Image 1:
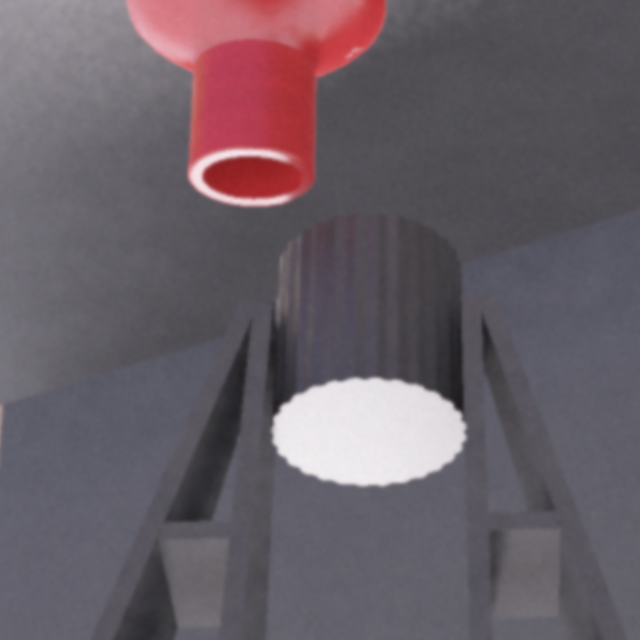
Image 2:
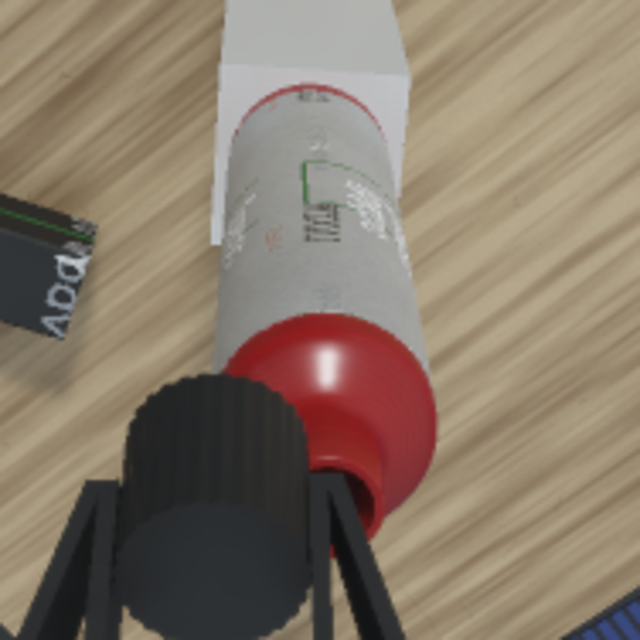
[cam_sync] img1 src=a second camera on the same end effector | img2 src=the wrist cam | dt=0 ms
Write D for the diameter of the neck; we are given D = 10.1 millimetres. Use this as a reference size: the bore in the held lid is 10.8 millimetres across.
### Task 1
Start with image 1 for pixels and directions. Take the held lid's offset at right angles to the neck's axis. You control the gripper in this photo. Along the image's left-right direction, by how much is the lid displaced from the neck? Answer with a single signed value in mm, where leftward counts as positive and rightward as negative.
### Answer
-9.9 mm
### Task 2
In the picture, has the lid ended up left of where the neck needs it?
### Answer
No
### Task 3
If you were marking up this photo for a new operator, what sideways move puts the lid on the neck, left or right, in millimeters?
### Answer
Left, 9.9 mm
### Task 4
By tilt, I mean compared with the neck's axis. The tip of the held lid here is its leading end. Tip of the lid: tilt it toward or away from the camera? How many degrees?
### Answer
Toward, 13°
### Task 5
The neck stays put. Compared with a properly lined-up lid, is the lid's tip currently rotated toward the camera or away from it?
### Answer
The tip is rotated 13° away from the camera.
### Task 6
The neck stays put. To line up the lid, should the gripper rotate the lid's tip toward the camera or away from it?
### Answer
Rotate the tip 13° toward the camera.
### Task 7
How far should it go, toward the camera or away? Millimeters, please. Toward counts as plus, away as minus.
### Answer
+7.7 mm
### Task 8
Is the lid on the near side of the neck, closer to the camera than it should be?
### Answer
No
